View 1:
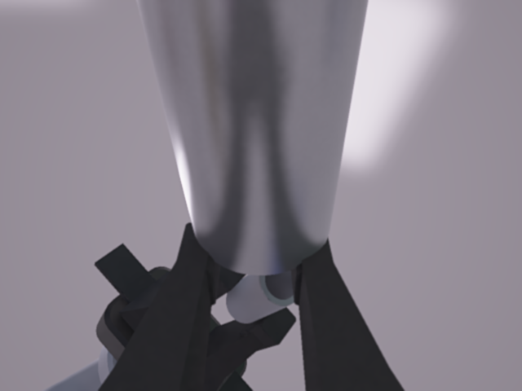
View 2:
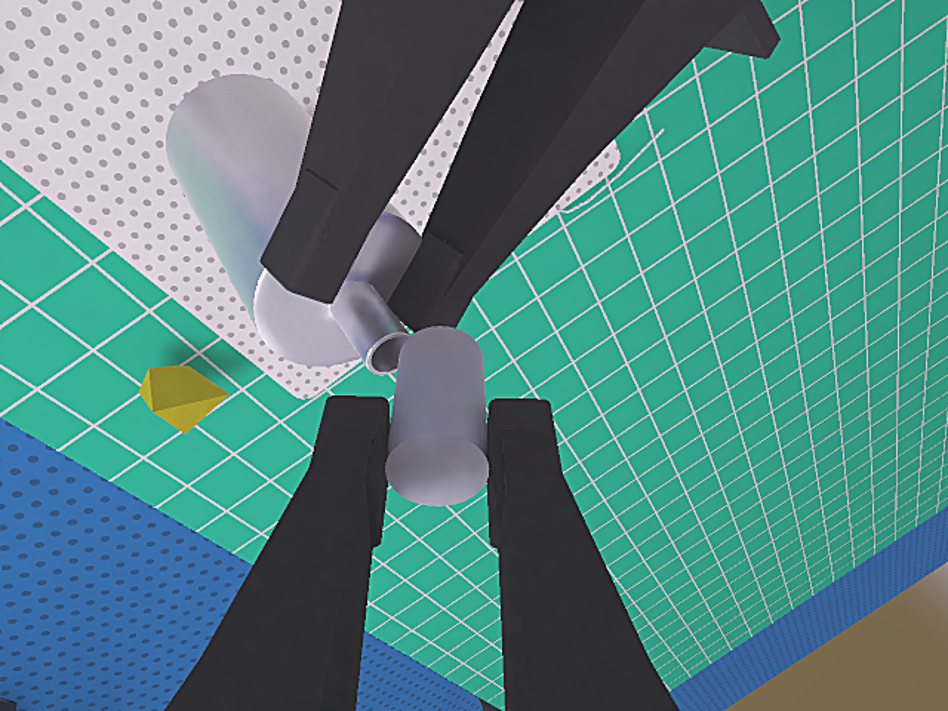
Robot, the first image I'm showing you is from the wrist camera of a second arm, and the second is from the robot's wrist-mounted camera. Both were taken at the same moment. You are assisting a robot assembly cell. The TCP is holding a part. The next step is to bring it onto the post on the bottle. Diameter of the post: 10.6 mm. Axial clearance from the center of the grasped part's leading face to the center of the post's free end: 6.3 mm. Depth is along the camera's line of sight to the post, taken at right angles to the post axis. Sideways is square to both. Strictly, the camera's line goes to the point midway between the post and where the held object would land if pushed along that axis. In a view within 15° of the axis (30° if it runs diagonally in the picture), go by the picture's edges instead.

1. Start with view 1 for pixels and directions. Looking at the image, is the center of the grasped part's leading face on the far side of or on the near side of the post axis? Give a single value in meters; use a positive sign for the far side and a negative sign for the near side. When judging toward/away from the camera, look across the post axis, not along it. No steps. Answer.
-0.0050
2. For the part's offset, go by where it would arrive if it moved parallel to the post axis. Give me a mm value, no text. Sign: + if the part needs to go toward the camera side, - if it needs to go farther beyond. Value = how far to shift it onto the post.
-5.0
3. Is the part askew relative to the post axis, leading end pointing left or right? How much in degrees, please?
right, 29°
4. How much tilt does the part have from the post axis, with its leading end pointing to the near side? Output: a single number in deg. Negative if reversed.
+13
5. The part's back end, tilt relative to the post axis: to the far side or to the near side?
far side
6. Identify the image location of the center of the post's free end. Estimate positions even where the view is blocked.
(263,258)
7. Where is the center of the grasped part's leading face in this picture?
(280,281)
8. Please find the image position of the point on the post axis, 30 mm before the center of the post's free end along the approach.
(265,302)
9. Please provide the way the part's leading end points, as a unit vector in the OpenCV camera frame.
[0.45, -0.46, -0.76]
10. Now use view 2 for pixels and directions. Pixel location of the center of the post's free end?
(391,354)
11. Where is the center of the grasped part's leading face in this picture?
(441,360)
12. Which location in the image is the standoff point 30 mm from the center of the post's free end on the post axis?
(470,464)
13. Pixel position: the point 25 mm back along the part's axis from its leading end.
(438,451)
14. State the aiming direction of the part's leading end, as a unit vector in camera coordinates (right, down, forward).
[-0.02, -0.59, 0.81]
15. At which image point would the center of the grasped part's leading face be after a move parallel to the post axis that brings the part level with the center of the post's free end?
(426,341)
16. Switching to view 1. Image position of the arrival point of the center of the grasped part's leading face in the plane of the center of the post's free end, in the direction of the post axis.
(281,271)
